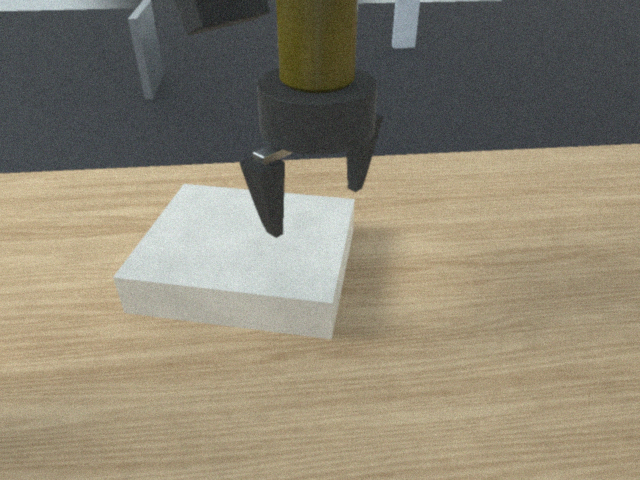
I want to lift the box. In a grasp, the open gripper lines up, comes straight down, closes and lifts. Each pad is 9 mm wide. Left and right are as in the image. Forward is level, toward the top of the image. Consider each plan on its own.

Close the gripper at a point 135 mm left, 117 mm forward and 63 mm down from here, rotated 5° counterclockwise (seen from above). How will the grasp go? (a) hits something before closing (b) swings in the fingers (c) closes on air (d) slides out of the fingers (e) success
d

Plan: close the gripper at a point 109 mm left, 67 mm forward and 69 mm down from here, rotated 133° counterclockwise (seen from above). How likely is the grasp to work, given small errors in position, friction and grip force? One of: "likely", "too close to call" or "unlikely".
unlikely

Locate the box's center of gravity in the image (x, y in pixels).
[248, 251]

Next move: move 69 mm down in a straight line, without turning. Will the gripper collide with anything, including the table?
Yes
